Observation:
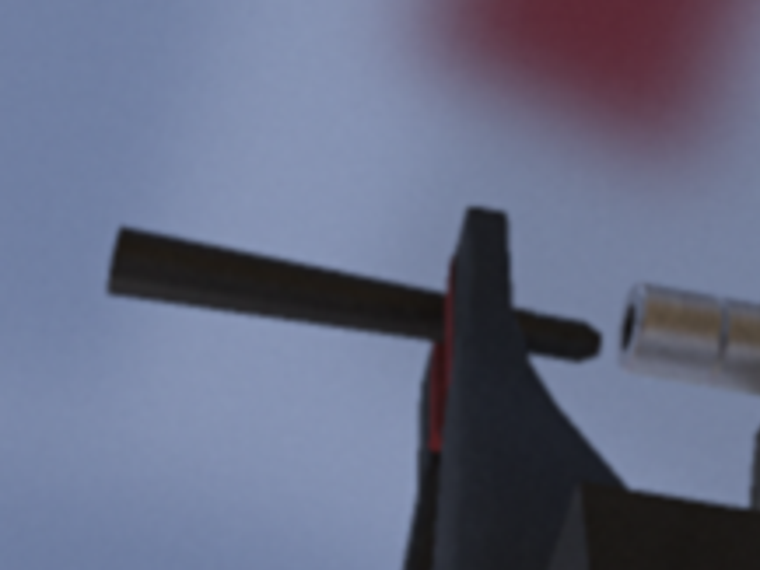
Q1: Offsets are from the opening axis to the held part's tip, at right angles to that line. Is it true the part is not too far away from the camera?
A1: Yes

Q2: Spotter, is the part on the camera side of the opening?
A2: Yes

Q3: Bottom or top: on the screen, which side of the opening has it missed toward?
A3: bottom

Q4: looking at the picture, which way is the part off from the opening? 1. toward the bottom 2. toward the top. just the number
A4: 1

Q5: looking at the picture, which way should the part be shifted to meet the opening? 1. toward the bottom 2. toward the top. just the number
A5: 2
